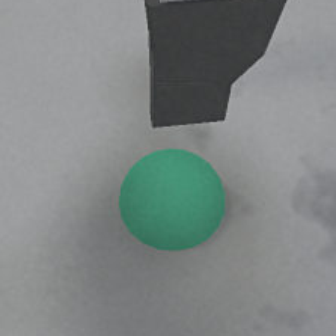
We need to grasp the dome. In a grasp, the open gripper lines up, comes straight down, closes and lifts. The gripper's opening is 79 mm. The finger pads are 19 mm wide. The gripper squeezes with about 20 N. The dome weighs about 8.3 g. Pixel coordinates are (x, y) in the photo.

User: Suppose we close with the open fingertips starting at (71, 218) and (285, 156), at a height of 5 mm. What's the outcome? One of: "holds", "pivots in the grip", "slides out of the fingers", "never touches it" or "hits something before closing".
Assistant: holds
